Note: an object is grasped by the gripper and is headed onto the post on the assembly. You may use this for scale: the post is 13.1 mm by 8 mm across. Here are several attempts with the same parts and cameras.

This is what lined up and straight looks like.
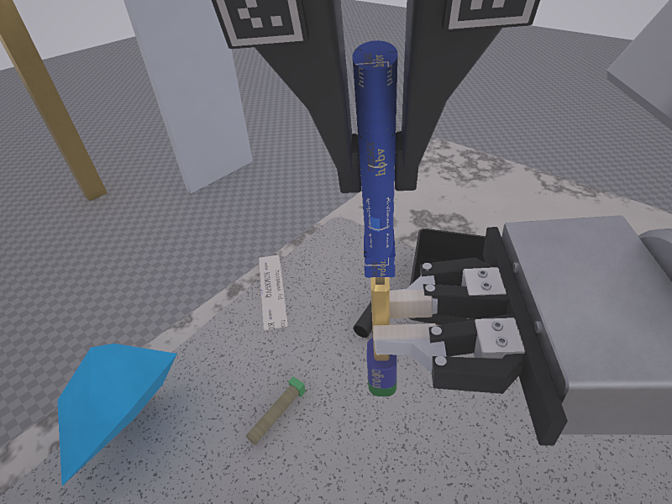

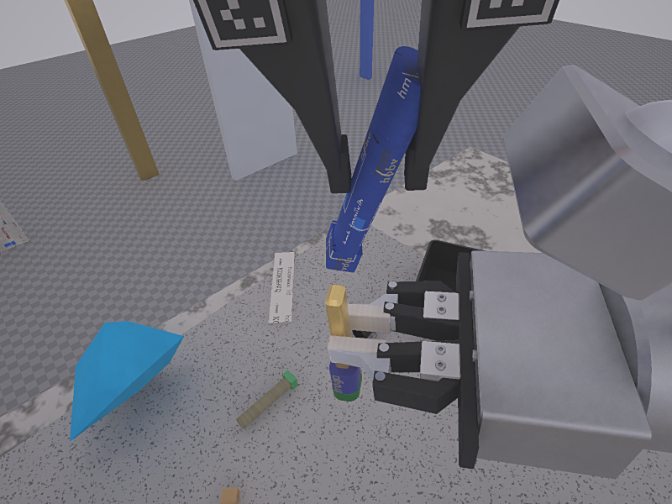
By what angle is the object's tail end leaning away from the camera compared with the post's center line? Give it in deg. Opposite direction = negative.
-7.2
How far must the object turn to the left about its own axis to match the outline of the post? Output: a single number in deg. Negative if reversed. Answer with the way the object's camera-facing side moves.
+13.3

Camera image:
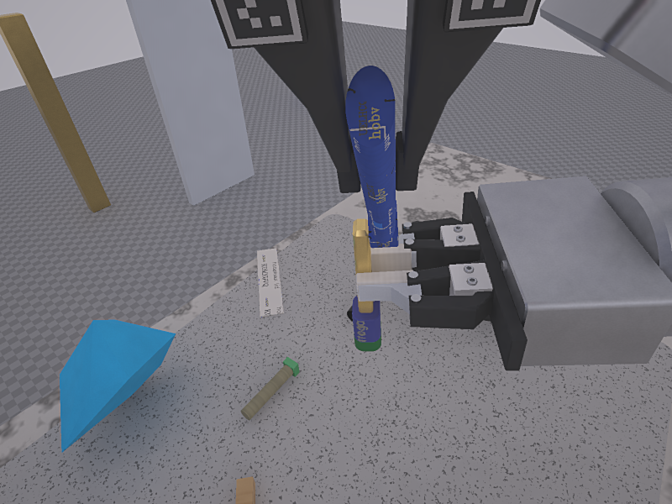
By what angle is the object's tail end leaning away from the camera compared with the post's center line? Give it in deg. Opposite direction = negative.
-29.9
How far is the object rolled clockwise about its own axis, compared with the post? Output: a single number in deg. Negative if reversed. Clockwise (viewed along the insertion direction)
0.0

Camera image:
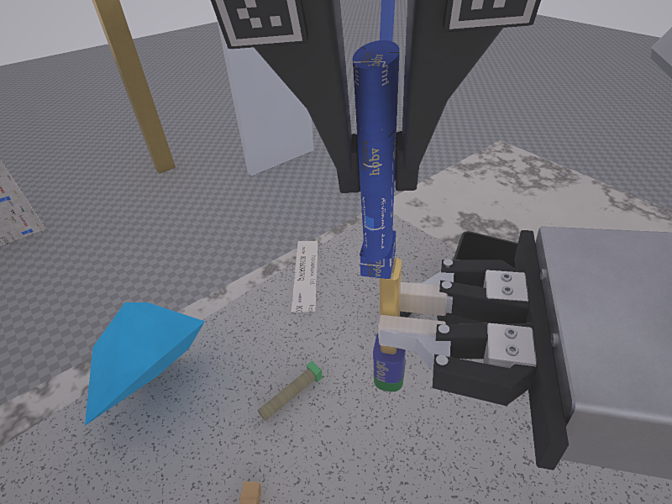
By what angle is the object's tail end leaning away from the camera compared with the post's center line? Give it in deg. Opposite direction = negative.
+0.3
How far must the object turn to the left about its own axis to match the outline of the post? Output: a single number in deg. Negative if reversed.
+0.8

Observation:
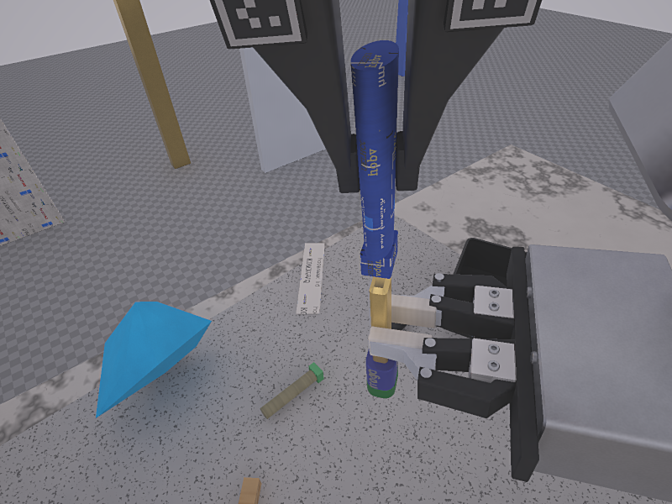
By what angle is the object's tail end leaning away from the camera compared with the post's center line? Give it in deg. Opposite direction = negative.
0.0
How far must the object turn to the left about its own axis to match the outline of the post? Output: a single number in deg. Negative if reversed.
0.0

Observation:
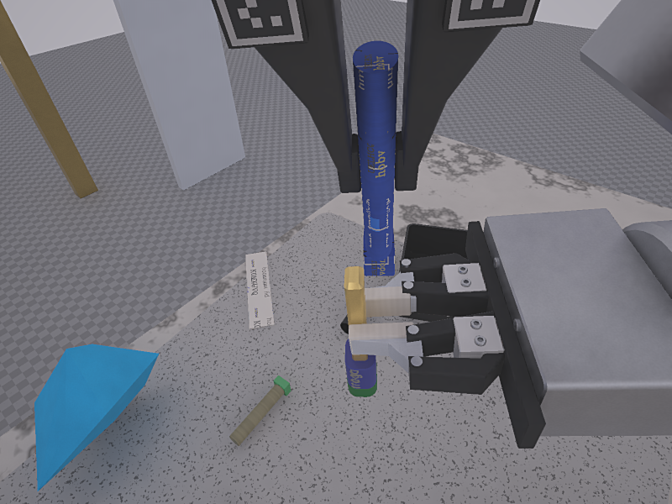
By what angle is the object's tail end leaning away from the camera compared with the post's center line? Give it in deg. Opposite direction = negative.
-0.9
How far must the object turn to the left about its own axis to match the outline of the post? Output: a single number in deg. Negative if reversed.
-0.7

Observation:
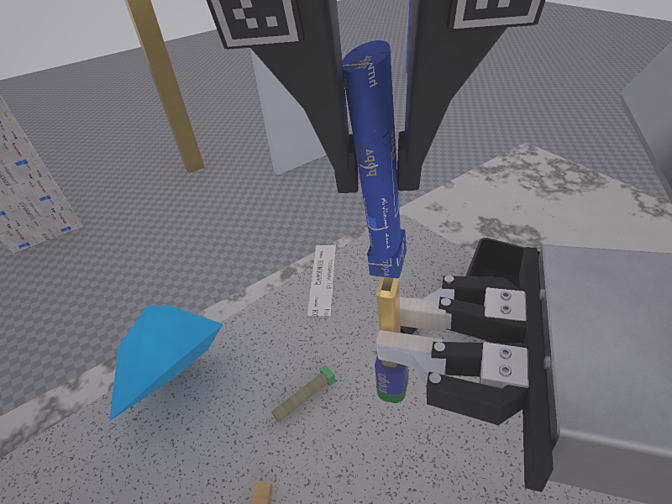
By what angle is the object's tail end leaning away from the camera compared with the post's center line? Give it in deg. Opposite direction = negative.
+0.1
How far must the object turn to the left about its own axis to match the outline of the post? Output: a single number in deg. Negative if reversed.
-0.2

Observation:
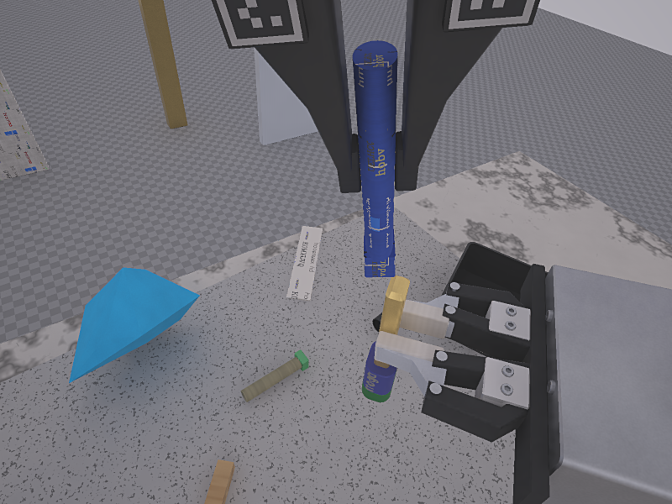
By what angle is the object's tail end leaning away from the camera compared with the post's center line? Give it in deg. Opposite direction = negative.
+1.0
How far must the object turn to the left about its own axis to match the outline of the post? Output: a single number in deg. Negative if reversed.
+15.9
